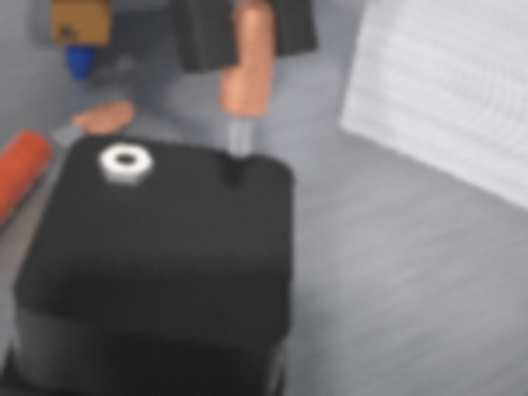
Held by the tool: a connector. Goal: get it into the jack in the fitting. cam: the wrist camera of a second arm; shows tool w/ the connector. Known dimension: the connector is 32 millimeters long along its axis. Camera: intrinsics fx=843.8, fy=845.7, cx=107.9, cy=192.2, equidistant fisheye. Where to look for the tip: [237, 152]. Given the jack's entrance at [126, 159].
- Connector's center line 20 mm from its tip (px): [247, 63]
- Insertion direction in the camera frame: [-0.04, 0.81, 0.59]
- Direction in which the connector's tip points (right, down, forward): [-0.02, 0.83, 0.55]
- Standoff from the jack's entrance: 22.2 mm
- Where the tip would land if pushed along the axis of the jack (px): [225, 236]
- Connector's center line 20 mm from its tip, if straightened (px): [250, 65]
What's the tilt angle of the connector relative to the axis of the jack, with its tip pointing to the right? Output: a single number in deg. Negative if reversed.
1.2
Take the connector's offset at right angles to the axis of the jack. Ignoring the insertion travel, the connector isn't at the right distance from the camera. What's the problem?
It's too close to the camera.
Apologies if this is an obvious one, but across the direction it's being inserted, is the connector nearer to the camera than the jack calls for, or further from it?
nearer
